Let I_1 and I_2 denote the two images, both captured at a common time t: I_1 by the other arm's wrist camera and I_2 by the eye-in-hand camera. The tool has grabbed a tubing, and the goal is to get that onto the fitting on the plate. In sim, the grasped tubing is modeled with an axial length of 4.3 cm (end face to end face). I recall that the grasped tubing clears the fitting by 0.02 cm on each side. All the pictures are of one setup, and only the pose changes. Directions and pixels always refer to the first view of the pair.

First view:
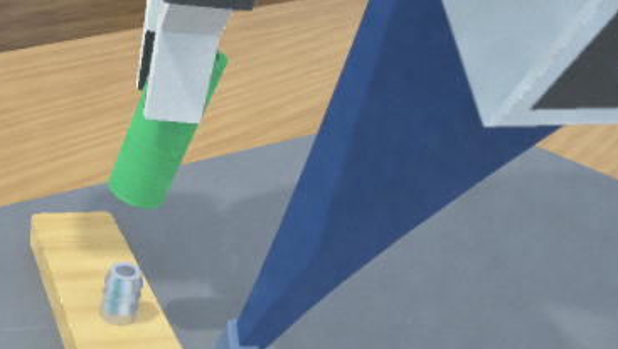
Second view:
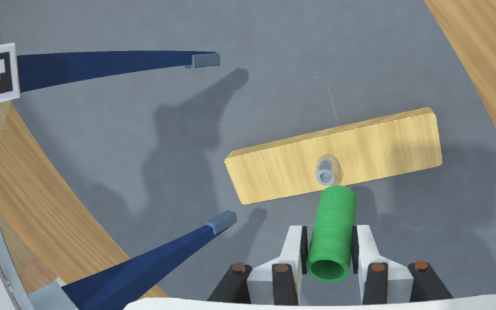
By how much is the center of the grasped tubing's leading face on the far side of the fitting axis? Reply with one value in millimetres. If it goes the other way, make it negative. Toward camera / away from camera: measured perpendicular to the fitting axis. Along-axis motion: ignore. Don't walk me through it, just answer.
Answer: 8.2

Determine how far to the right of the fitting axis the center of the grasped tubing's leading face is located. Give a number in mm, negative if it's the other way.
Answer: -1.6

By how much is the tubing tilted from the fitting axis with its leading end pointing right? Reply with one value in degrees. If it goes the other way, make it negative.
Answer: -12
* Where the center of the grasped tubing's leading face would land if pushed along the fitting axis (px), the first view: (123, 256)

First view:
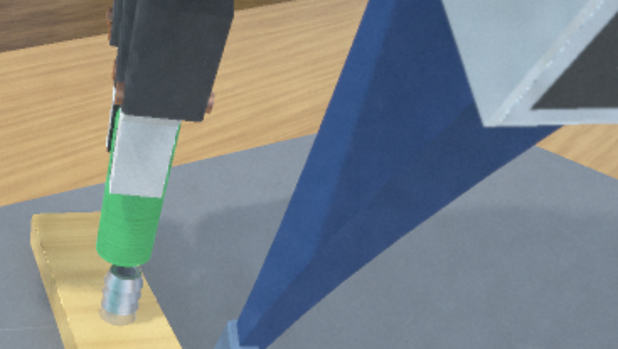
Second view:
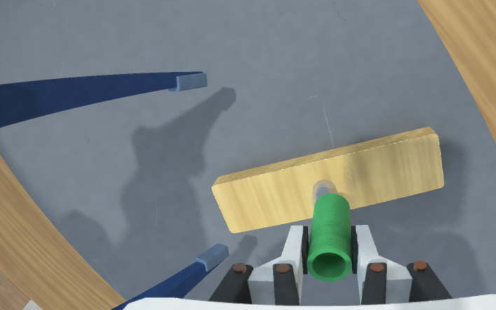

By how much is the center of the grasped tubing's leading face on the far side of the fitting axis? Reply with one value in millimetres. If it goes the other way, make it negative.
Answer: 3.7

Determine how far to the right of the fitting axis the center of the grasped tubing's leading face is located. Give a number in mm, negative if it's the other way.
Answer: -1.9

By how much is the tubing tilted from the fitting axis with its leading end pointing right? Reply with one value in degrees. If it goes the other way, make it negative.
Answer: -1
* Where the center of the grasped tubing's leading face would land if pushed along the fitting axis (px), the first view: (121, 263)

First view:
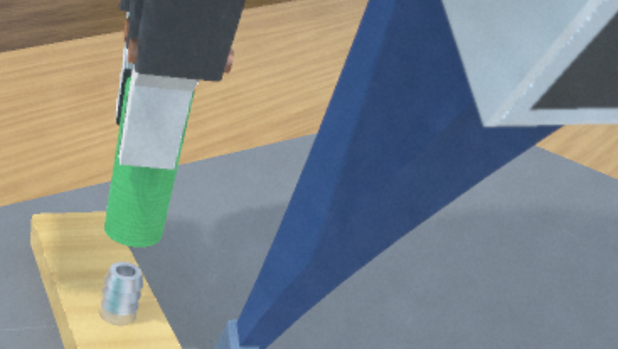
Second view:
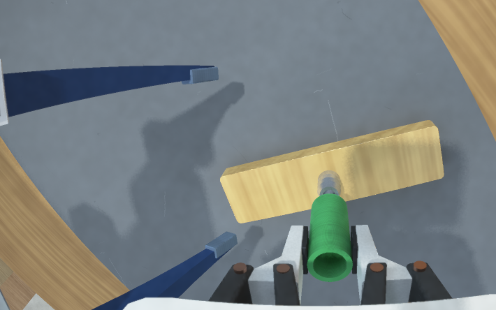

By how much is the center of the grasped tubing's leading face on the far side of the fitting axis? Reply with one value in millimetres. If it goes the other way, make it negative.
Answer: 0.0

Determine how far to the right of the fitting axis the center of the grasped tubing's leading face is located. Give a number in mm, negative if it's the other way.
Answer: 0.0

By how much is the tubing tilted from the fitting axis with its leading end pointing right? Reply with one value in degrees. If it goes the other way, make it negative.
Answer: 0
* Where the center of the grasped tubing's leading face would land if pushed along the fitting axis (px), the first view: (125, 270)

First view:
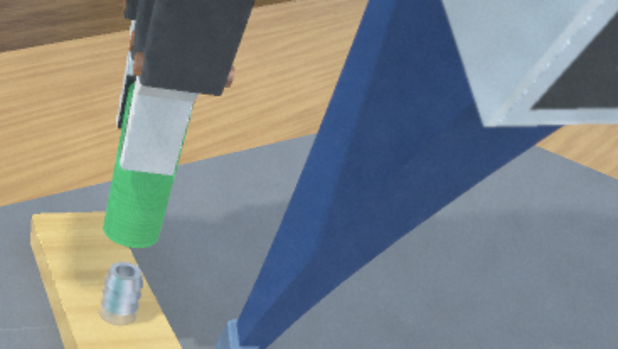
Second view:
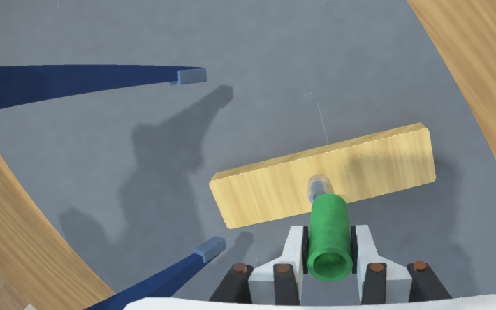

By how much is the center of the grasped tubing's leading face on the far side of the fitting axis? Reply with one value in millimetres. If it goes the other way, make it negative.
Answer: 5.1

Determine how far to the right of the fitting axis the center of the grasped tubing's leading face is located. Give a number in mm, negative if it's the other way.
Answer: -0.7

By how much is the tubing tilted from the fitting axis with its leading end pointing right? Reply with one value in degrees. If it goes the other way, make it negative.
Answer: -2
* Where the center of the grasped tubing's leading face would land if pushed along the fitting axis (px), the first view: (125, 261)

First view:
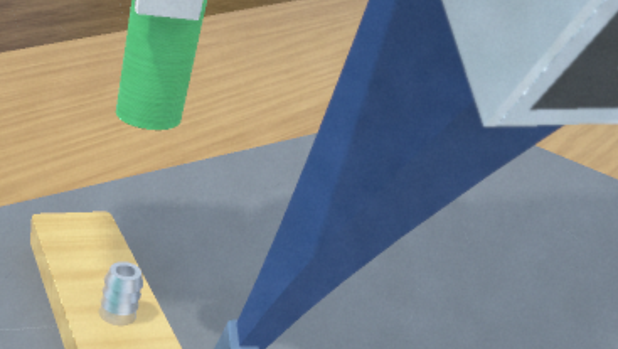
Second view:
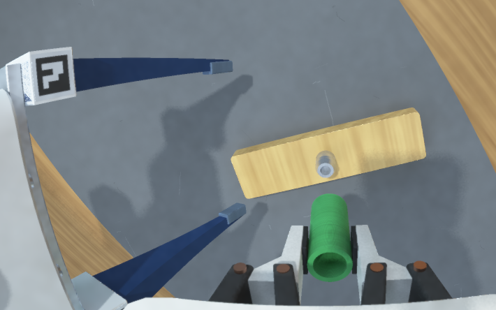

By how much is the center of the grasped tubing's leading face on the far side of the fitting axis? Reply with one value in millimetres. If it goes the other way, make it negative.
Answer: 1.9

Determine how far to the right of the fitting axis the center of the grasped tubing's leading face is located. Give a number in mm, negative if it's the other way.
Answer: -1.7

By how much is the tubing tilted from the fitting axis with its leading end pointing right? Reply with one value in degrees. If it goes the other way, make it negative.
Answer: 0
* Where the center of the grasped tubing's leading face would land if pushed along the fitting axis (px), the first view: (121, 266)

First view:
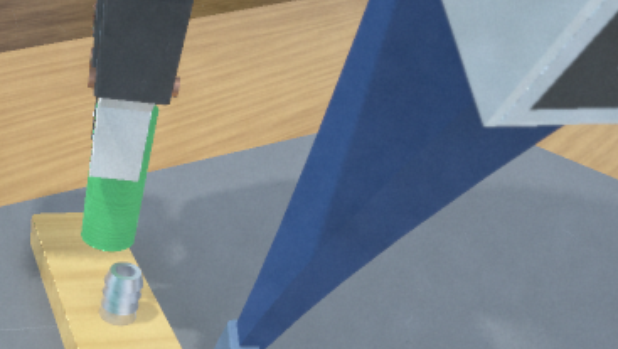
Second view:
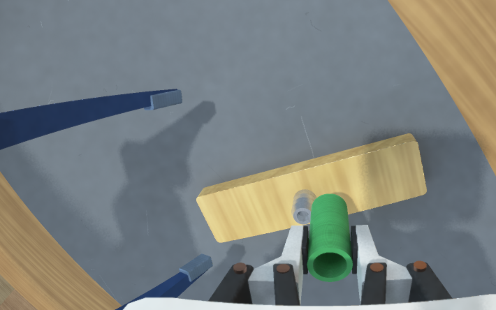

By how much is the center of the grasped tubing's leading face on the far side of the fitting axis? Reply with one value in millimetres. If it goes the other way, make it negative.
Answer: 12.9

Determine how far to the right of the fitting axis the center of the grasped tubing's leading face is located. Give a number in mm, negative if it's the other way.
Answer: -7.7

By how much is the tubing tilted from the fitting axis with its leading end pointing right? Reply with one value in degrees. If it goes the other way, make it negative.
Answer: 0
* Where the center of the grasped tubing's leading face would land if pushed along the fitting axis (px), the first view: (106, 245)
